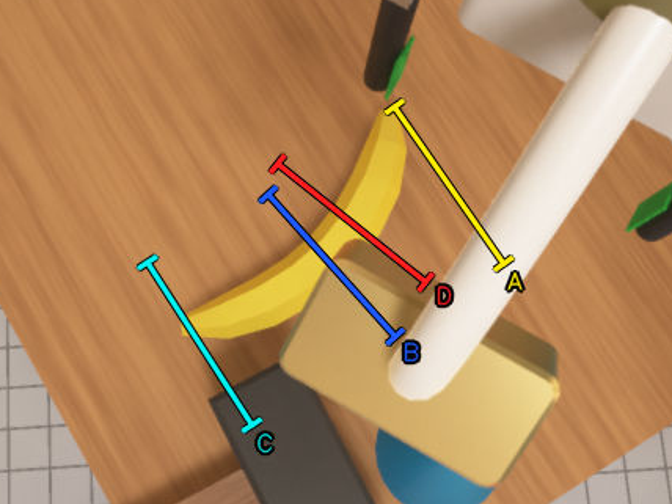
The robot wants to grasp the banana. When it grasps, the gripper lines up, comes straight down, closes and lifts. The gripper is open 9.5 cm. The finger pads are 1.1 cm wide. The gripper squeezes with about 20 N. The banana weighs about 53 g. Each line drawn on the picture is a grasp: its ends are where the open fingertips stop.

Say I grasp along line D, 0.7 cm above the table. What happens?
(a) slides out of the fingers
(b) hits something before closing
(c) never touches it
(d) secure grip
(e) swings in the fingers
d
